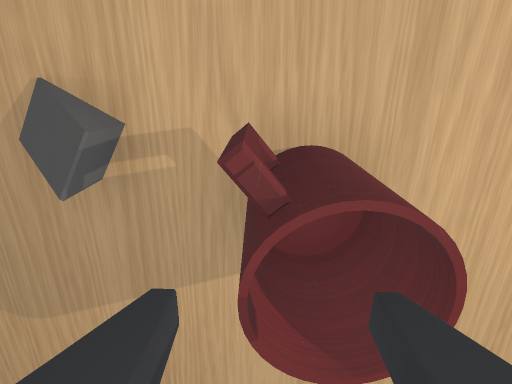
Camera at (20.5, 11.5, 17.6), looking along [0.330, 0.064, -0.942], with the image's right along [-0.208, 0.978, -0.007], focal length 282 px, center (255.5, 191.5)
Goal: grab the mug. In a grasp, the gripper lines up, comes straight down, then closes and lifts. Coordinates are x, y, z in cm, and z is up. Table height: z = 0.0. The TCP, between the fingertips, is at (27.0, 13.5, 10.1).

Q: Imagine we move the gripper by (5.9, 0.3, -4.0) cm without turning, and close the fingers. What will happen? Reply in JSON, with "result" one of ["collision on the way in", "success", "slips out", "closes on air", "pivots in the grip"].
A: {"result": "closes on air"}

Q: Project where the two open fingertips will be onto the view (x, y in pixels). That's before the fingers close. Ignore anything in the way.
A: (189, 340) and (309, 342)
